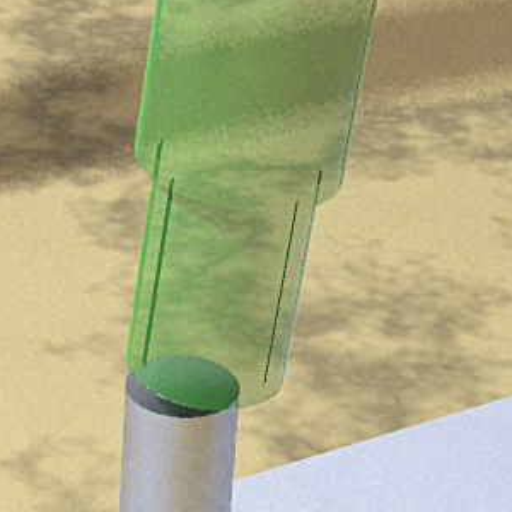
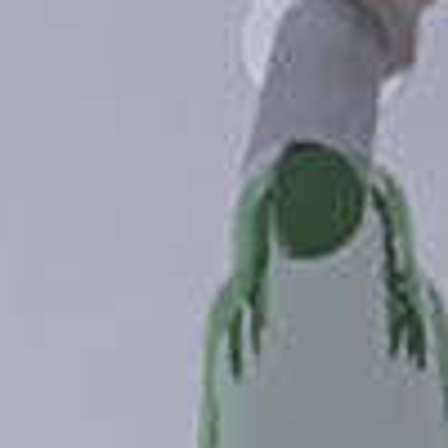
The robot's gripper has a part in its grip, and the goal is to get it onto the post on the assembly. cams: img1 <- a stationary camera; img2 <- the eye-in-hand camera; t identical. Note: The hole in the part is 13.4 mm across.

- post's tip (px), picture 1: (182, 385)
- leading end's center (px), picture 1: (204, 366)
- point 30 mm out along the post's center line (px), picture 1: (198, 134)
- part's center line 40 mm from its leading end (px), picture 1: (262, 23)
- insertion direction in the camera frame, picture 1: [-0.07, 0.93, 0.37]
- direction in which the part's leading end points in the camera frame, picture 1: [-0.15, 0.92, 0.37]
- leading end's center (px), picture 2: (322, 229)
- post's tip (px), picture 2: (301, 201)
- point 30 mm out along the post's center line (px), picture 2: (274, 344)
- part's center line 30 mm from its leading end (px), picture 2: (328, 377)
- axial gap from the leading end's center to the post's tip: 3.4 mm
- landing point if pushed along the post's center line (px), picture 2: (324, 215)
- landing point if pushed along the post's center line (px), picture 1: (203, 393)
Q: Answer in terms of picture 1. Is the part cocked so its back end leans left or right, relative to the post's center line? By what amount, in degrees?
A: right, 5.0°
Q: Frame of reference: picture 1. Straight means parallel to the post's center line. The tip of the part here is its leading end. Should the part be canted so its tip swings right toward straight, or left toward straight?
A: Right
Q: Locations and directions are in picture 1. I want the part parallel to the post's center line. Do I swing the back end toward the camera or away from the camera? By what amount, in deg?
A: toward, 0.3°
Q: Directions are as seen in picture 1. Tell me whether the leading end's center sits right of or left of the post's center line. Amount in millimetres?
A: right, 2.3 mm
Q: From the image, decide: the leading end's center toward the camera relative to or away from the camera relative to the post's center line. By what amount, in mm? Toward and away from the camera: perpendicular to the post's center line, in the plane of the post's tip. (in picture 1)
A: toward, 1.3 mm
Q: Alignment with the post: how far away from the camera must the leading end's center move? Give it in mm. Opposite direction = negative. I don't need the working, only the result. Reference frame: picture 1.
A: 1.3
